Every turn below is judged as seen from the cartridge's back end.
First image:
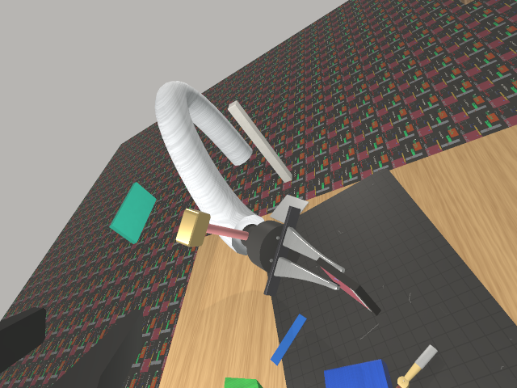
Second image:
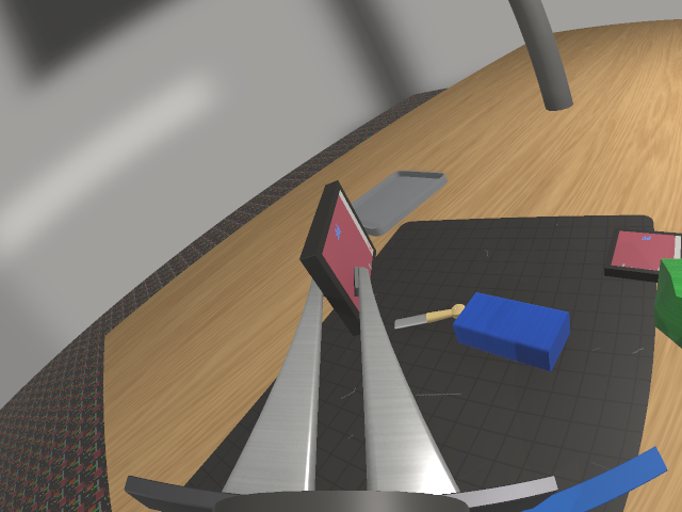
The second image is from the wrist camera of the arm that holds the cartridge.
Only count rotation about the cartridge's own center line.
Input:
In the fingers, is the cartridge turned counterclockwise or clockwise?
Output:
counterclockwise
